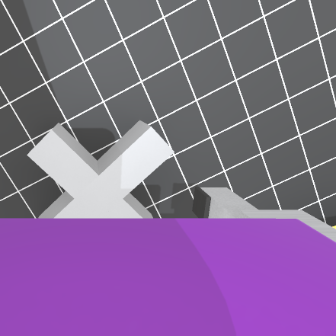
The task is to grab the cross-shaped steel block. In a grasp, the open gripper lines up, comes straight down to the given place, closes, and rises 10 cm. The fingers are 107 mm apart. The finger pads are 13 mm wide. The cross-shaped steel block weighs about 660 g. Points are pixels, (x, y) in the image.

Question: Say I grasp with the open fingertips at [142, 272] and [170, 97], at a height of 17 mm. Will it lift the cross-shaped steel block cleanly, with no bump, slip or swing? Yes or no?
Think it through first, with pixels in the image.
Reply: Way in: clear.
The fingers overlap it by 14 mm from their tips.
They meet a corner or a slope.
That's too steep for friction to hold.
Answer: No
